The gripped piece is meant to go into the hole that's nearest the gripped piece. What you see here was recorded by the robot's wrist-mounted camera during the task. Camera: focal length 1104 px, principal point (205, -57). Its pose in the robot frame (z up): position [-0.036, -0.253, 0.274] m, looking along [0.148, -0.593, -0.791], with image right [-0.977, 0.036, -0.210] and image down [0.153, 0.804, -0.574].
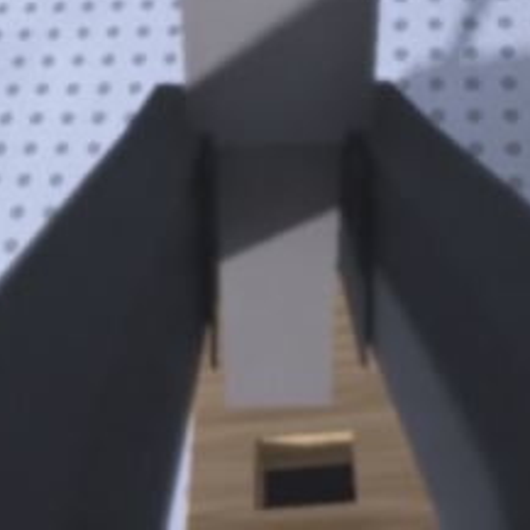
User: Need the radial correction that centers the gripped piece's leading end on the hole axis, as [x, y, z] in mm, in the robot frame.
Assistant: [-0.5, 1.0, 0.4]
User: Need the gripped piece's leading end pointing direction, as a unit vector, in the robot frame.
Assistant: [0.17, 0.38, -0.91]
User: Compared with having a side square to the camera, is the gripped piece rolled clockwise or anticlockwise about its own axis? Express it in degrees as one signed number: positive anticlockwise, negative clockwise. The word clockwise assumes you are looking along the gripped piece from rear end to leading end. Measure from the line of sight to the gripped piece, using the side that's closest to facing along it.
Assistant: 2
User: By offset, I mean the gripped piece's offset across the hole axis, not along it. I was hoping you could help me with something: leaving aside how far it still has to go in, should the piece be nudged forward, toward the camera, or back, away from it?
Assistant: forward
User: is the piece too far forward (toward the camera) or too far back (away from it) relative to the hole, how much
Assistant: too far back, 1 mm
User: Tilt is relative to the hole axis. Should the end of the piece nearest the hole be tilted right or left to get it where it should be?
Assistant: right
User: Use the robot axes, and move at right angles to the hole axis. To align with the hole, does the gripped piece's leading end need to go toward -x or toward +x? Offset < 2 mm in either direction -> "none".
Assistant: none
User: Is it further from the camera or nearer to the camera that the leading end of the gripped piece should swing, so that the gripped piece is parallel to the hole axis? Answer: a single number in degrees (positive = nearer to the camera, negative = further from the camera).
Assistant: 2
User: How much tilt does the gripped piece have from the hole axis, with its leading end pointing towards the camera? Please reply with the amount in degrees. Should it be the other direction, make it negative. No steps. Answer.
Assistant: -2
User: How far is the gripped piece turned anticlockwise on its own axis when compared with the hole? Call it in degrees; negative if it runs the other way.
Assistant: 2
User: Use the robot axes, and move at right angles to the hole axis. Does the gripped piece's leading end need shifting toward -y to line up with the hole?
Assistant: no
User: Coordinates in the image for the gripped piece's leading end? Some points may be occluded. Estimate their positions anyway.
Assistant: (276, 376)
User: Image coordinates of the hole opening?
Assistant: (304, 470)
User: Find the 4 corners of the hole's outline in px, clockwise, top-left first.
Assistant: (254, 439), (351, 431), (357, 502), (254, 511)
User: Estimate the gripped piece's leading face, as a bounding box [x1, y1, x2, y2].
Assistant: [232, 349, 323, 404]
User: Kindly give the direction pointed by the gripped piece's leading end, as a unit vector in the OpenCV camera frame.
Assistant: [0.04, 0.85, 0.52]
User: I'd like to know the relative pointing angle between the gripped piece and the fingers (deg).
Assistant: 65°
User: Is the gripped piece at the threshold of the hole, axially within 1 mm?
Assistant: no
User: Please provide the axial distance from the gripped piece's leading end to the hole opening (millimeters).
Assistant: 21 mm
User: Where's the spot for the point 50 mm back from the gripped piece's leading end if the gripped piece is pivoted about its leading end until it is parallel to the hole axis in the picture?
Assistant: (204, 109)
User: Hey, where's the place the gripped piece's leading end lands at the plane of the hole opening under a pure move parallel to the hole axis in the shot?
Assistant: (300, 463)
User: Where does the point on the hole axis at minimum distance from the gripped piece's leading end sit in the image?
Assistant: (280, 382)
